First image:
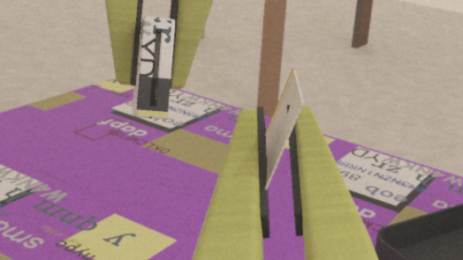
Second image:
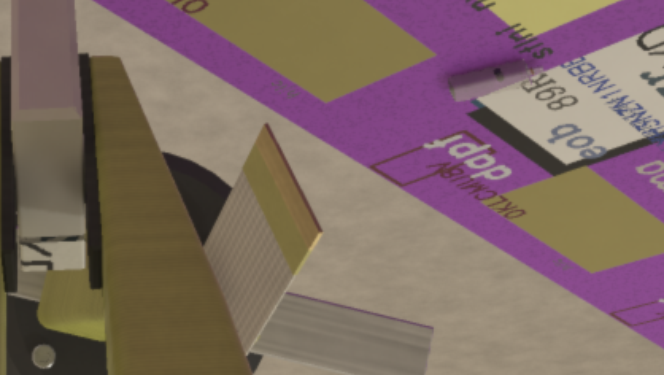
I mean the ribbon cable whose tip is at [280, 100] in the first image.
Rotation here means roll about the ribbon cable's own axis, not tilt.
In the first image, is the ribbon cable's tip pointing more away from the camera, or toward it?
Away
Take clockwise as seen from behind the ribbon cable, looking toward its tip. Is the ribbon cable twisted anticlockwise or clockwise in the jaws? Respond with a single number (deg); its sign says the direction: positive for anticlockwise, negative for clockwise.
-25.8
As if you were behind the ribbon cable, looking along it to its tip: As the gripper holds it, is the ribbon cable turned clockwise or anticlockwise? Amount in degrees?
Clockwise, 25.8°
